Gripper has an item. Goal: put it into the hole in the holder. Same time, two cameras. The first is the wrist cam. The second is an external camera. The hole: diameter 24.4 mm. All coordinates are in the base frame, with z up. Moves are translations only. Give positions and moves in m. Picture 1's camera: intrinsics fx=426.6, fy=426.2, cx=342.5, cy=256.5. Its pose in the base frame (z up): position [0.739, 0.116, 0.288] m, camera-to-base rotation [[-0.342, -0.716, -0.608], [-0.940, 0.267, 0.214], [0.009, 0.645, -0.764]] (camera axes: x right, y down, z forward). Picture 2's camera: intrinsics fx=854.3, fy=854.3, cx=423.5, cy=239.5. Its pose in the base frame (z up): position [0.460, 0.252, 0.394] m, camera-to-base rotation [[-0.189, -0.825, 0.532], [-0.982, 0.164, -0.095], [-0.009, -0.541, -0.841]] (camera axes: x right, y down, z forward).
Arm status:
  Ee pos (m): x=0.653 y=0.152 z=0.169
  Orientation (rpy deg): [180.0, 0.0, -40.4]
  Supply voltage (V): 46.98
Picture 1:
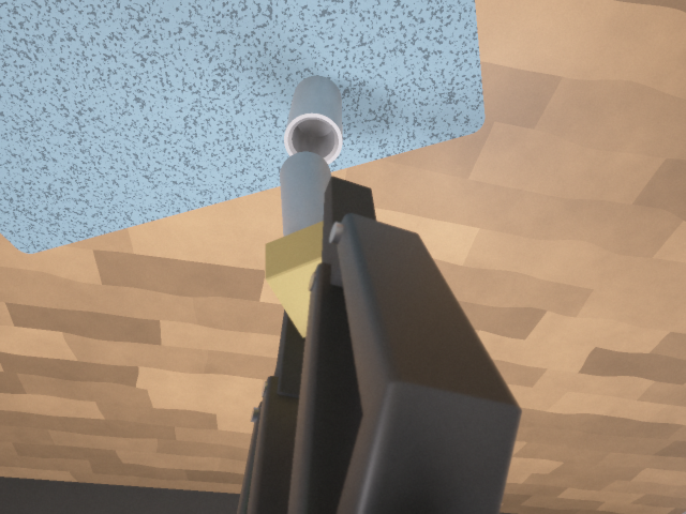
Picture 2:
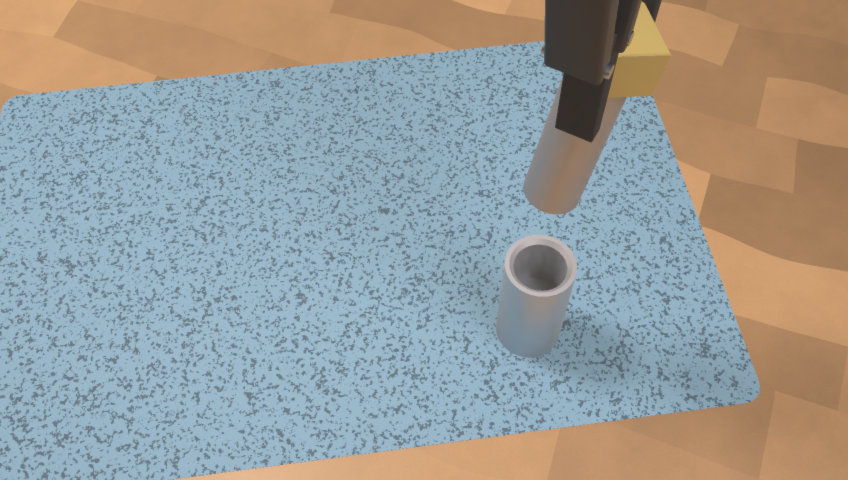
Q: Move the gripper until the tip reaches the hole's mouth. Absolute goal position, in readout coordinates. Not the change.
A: x=0.647 y=0.152 z=0.122
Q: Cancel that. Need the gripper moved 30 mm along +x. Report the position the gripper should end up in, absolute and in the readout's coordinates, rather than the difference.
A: x=0.683 y=0.152 z=0.169
